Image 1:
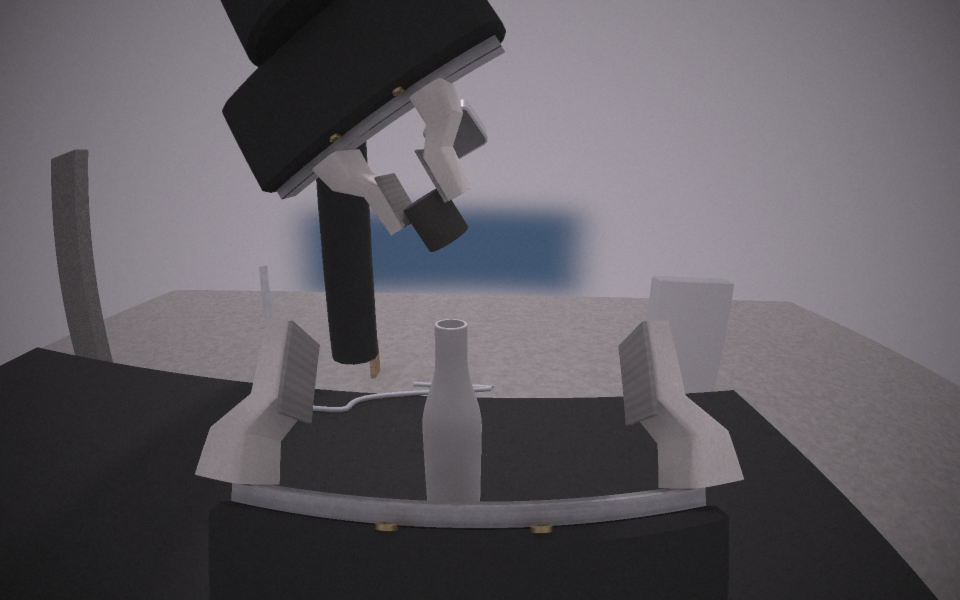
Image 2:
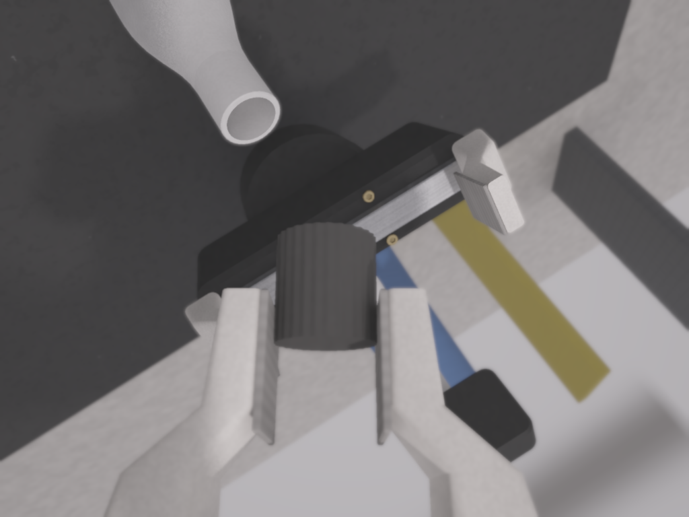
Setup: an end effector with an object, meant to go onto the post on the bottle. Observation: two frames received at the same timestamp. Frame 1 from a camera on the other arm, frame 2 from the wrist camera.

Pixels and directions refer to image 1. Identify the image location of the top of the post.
[451, 323]
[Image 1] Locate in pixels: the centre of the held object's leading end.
[449, 239]
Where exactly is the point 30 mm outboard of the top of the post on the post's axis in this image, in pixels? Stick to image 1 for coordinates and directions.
[451, 258]
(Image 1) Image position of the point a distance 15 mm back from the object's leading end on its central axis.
[430, 210]
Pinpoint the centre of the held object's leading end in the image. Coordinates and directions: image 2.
[326, 239]
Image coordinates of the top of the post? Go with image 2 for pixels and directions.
[251, 119]
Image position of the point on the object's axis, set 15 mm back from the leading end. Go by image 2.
[326, 312]
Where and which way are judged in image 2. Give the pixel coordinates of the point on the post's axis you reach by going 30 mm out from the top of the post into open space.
[310, 208]
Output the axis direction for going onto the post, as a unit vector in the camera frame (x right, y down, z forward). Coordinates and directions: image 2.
[-0.49, -0.74, 0.46]
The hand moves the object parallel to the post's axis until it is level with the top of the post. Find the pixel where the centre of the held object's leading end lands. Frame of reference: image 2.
[248, 121]
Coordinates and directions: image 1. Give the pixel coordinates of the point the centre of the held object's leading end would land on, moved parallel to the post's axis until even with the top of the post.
[449, 323]
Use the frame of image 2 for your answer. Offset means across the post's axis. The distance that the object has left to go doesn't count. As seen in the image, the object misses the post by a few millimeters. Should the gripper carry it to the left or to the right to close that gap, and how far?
To the right, 0.9 mm
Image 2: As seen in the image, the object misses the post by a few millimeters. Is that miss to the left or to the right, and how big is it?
To the left, 0.9 mm
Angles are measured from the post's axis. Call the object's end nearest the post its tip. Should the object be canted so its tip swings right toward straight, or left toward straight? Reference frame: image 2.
Left
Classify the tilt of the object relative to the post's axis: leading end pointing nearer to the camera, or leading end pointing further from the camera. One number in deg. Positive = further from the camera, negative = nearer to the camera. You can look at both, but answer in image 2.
-7
